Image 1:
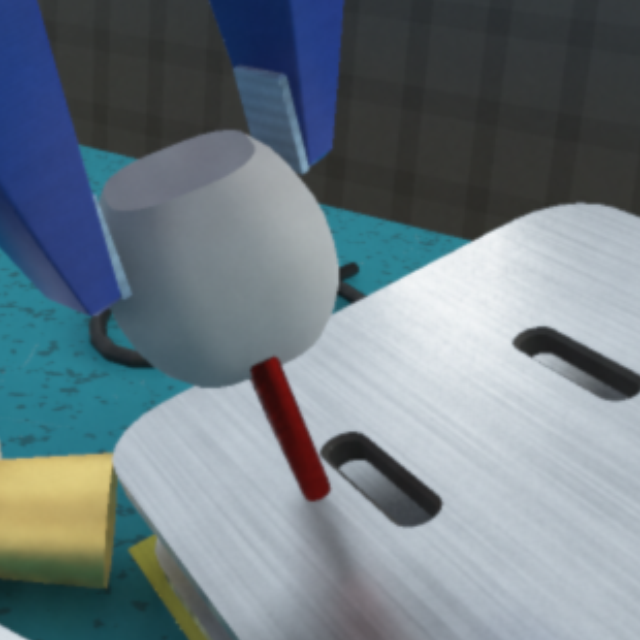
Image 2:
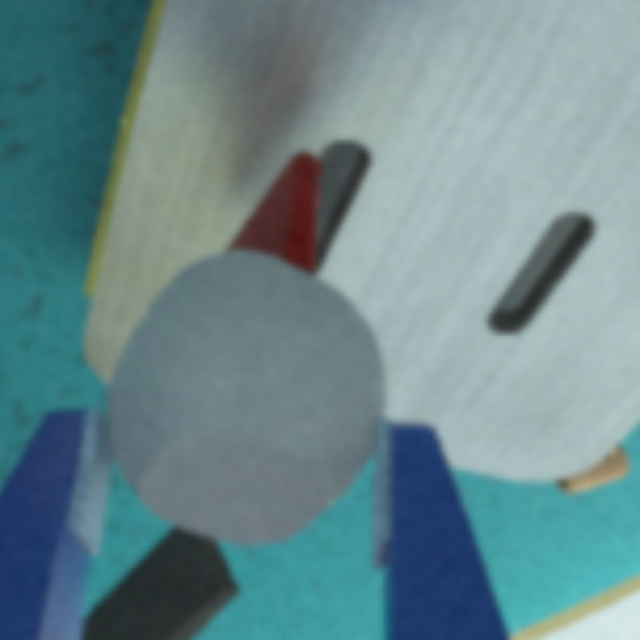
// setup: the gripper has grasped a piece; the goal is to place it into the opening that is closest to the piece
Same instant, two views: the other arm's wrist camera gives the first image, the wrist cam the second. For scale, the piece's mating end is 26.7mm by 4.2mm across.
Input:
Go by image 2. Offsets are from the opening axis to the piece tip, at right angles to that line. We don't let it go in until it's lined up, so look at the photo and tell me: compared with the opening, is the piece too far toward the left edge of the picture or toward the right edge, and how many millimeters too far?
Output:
Toward the left edge, 8 mm

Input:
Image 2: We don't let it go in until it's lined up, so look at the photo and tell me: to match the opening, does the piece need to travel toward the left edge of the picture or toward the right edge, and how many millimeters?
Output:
Toward the right edge, 8 mm

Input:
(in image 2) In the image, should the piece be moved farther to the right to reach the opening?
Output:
Yes

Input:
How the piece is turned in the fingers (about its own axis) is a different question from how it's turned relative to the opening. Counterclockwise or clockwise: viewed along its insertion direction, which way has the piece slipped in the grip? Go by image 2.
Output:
It has slipped clockwise in the grip.

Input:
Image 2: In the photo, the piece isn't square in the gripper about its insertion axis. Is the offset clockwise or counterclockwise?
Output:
Clockwise

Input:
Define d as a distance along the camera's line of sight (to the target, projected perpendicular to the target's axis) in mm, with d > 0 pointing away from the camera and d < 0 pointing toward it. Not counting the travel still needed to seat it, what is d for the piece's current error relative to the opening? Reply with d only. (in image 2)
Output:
-6

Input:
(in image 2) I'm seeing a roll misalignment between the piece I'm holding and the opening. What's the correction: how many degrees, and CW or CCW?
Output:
11.9° CCW

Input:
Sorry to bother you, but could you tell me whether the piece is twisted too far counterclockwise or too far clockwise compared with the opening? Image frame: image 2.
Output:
Clockwise

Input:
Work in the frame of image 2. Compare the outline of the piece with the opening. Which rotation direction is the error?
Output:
Clockwise
